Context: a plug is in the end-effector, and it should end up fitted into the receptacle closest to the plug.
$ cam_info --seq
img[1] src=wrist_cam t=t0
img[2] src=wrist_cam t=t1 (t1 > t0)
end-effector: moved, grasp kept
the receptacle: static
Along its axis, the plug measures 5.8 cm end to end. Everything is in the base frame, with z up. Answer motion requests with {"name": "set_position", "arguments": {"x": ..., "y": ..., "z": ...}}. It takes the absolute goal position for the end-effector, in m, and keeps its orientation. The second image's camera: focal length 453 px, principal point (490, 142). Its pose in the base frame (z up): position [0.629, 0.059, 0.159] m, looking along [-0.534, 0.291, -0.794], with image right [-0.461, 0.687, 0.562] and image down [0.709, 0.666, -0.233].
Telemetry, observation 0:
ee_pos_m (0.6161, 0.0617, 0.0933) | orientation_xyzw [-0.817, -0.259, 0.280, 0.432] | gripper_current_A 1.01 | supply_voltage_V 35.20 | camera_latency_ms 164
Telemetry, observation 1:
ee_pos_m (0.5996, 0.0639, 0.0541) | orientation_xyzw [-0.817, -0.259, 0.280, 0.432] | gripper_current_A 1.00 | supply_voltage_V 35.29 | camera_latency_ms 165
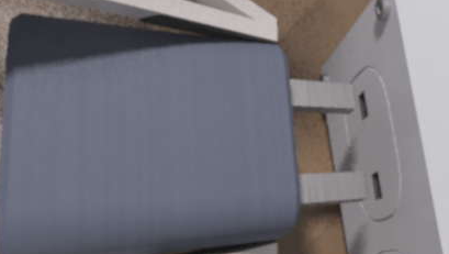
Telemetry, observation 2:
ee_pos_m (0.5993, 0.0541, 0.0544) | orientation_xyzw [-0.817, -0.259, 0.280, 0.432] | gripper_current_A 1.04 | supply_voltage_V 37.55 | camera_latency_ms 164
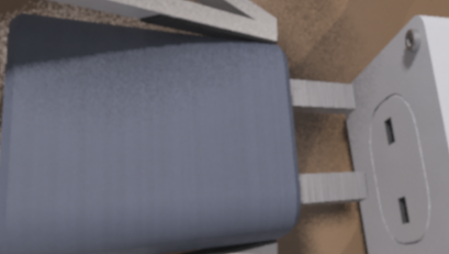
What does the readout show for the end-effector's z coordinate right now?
0.0544
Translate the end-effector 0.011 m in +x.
{"name": "set_position", "arguments": {"x": 0.6103, "y": 0.0541, "z": 0.0544}}
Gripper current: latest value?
1.04 A
